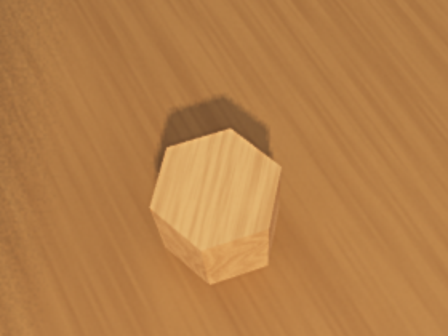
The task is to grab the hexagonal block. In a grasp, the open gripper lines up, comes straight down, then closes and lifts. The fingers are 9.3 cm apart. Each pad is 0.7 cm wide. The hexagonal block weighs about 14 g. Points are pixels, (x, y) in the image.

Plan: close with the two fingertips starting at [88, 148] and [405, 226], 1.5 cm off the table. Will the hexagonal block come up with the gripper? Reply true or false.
true
